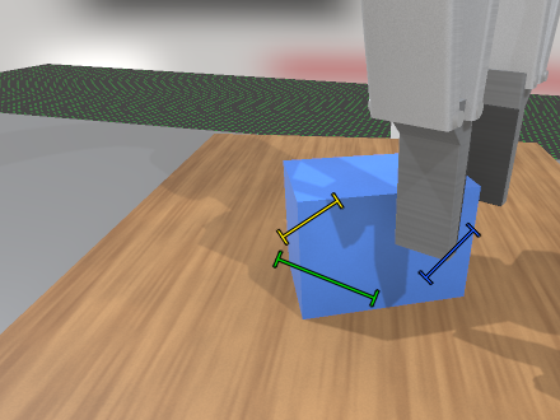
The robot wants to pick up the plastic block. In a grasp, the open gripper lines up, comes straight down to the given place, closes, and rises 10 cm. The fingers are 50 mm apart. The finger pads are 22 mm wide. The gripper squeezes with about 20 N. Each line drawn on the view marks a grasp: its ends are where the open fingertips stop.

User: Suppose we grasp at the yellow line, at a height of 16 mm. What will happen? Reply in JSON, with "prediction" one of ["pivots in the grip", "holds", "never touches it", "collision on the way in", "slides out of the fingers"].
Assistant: {"prediction": "collision on the way in"}
